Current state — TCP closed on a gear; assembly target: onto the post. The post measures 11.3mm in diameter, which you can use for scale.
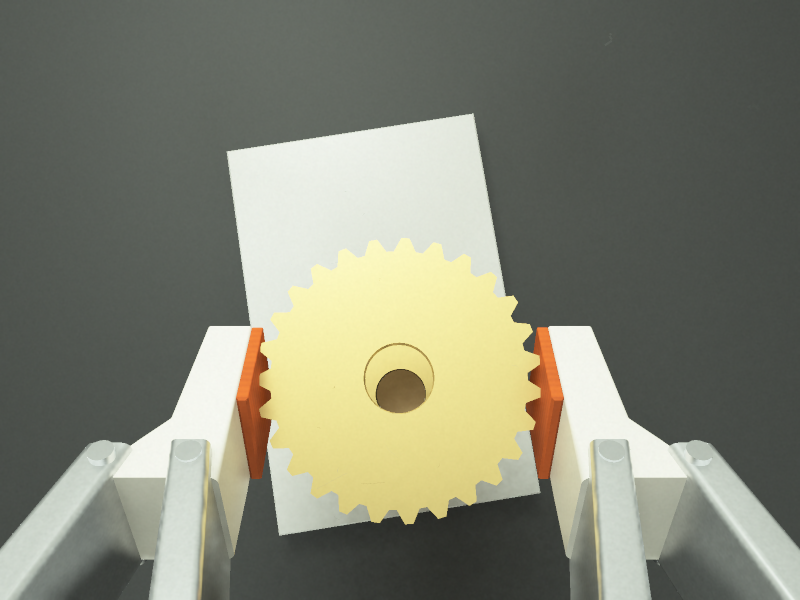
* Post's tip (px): (400, 394)
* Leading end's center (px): (399, 378)
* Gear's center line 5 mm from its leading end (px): (399, 378)
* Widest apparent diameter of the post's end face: 49 px
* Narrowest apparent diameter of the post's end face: 48 px
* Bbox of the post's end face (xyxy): [376, 369, 425, 418]
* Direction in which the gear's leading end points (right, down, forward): [0.00, 0.12, 0.99]
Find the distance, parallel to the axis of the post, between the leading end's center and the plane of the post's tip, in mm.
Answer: Can't tell exactly from nearly end-on: probably 0 to 20 mm. A side view would help.
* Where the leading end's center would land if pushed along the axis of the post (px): (399, 380)
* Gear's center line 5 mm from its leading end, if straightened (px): (399, 378)
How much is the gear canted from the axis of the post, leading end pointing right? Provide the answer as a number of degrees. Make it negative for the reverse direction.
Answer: 0
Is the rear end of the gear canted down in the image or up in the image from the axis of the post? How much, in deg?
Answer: 0 degrees
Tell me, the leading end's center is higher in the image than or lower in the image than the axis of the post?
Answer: Higher
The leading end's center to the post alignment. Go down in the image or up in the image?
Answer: Down
